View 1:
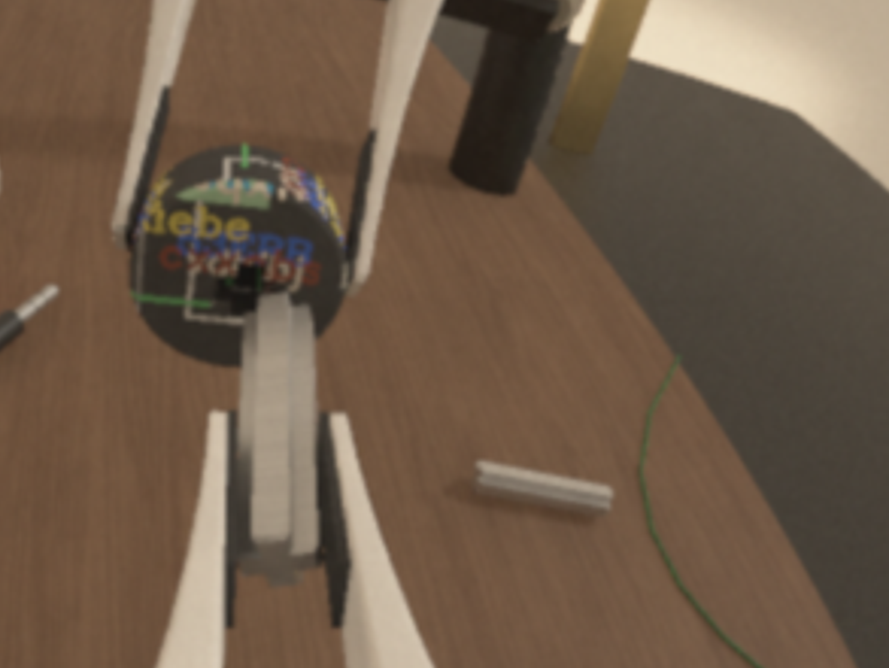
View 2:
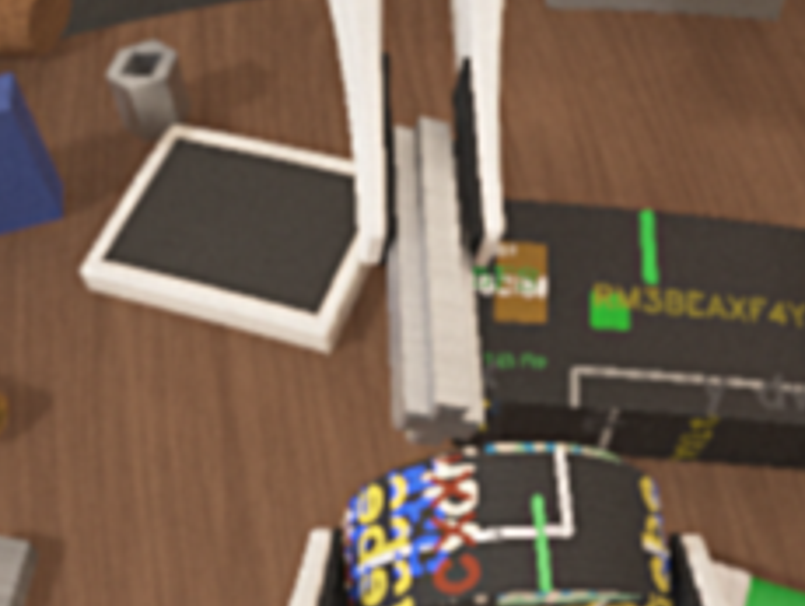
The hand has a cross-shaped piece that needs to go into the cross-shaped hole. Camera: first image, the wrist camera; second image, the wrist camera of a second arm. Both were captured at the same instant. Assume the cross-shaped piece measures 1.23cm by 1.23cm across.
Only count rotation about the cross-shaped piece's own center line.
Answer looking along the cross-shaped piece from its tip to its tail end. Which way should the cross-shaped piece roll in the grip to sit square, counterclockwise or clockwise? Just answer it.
counterclockwise
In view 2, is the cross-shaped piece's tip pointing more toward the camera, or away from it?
toward
